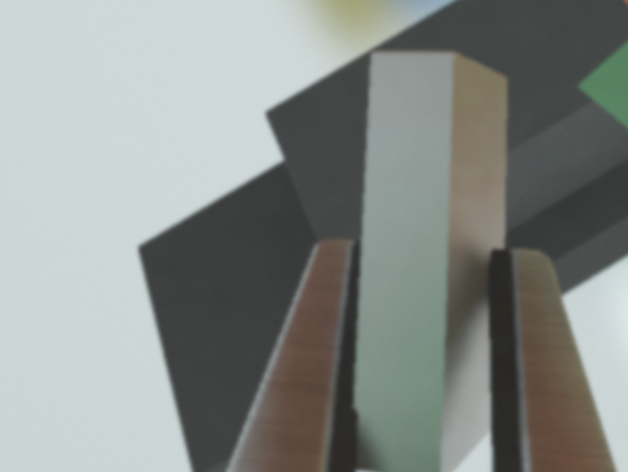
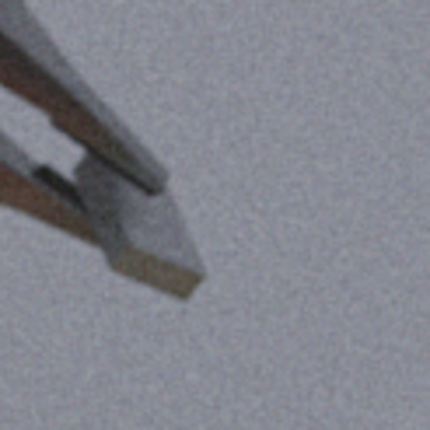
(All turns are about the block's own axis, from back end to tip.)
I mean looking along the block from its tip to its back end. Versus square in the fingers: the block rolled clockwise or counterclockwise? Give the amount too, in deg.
Clockwise, 18°

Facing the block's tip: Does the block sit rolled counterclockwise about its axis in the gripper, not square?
No

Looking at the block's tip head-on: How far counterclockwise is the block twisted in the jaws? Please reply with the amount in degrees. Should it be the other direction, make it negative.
-18

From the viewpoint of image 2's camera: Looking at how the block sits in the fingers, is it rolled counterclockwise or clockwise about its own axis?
Clockwise
